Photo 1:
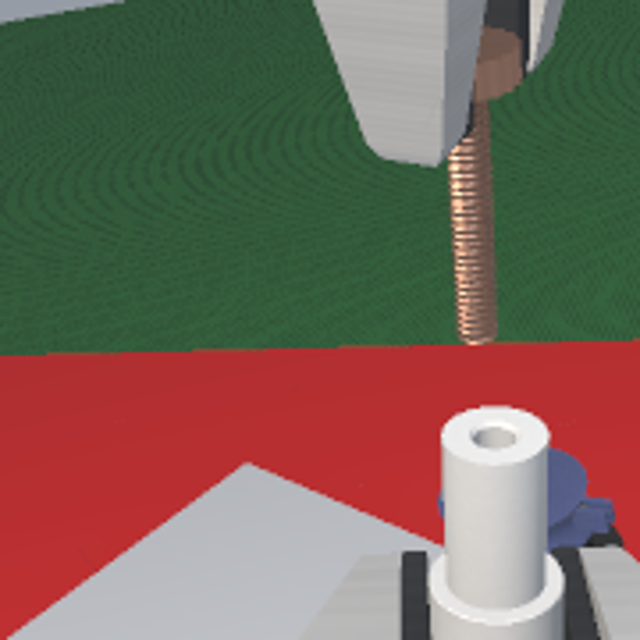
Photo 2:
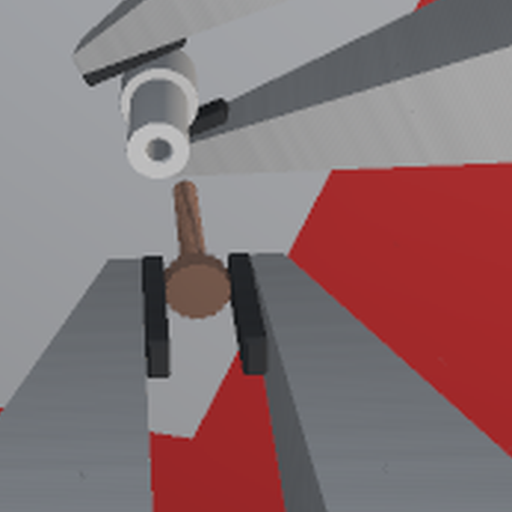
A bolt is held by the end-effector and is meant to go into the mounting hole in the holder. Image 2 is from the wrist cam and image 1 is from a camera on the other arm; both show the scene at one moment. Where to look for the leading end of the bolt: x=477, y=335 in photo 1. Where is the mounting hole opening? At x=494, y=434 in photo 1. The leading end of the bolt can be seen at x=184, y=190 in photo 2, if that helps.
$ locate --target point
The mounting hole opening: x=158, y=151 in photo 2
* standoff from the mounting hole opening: 10.7 mm
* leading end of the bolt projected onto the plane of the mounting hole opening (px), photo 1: x=479, y=457
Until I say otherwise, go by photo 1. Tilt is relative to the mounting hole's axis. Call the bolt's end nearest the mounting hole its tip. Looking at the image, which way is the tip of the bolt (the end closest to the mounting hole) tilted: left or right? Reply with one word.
right
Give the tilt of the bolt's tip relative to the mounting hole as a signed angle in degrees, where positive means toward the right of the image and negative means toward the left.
+2°
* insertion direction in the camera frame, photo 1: [0.07, 0.85, 0.52]
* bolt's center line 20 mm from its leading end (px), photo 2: x=196, y=283
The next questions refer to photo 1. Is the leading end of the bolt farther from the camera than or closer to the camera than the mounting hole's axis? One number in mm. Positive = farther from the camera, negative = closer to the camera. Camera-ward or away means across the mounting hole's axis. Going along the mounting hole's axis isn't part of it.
-3.2
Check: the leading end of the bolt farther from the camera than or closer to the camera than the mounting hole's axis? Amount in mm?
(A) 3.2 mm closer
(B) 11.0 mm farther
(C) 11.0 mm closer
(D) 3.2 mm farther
A
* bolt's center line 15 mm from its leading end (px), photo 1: x=468, y=141
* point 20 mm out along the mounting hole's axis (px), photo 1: x=493, y=197
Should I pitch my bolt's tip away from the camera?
No.
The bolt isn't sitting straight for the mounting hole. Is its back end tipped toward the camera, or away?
Toward
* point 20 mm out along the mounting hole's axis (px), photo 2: x=156, y=231
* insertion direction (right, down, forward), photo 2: [0.08, -0.45, 0.89]
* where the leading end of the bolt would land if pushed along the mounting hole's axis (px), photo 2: x=183, y=149
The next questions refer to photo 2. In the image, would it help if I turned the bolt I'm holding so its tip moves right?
Yes
